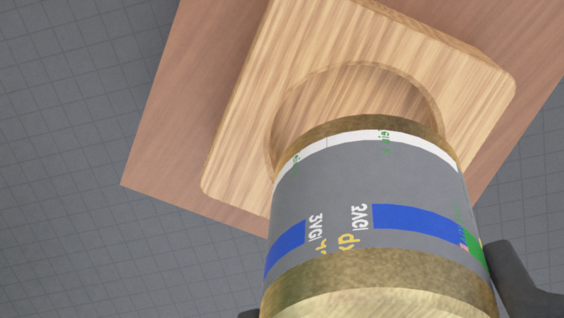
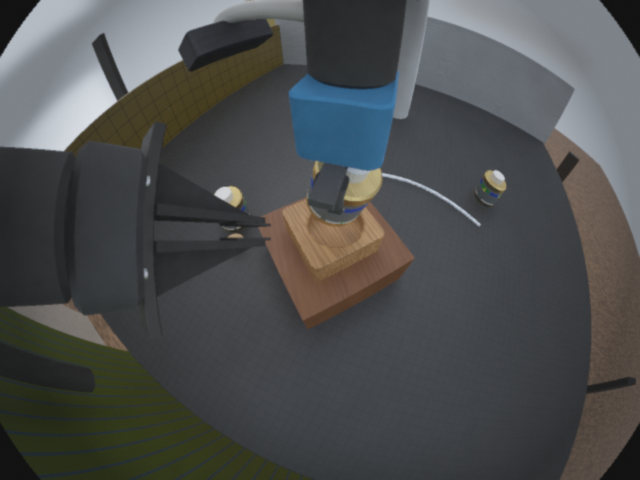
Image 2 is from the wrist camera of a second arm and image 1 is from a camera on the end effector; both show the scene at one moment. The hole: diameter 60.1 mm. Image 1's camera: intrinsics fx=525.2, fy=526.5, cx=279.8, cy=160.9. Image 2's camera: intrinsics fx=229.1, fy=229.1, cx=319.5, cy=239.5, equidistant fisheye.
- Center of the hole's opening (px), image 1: (353, 149)
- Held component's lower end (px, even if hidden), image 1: (365, 182)
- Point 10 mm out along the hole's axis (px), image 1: (356, 162)
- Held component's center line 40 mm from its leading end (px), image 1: (373, 300)
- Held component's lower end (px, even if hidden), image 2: (333, 201)
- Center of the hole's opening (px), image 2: (335, 221)
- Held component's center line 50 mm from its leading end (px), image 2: (348, 172)
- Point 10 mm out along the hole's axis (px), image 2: (336, 216)
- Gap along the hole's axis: 31.2 mm
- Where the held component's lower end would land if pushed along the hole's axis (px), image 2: (333, 220)
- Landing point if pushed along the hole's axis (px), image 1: (354, 139)

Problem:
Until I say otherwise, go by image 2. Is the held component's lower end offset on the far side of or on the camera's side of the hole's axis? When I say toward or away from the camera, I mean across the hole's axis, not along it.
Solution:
Far side

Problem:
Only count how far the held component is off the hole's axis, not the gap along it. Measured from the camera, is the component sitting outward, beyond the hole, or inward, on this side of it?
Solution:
Outward

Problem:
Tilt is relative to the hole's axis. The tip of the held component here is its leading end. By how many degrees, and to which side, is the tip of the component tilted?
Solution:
13° to the left

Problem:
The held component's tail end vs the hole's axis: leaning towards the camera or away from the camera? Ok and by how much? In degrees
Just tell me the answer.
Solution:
Towards, 12 degrees

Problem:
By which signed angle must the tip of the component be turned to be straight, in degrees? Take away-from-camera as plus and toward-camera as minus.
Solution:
-12°

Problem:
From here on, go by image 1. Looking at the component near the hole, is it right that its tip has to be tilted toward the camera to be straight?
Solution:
No

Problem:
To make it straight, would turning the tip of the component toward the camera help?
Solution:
No

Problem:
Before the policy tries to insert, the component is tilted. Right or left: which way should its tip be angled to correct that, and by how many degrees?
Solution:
Left, 7 degrees
